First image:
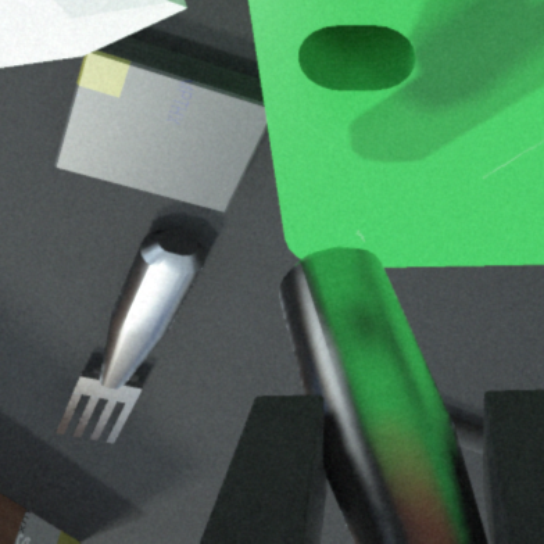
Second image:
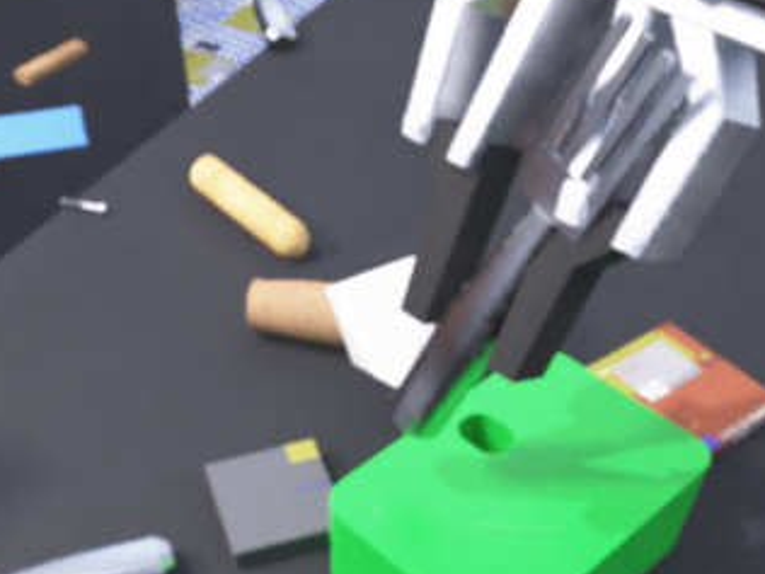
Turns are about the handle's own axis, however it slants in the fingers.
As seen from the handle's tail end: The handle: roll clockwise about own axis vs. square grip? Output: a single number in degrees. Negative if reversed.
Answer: -2.0
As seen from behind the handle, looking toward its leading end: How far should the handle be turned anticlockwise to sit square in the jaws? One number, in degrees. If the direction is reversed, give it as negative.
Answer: -2.0
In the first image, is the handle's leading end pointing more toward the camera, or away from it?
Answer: away
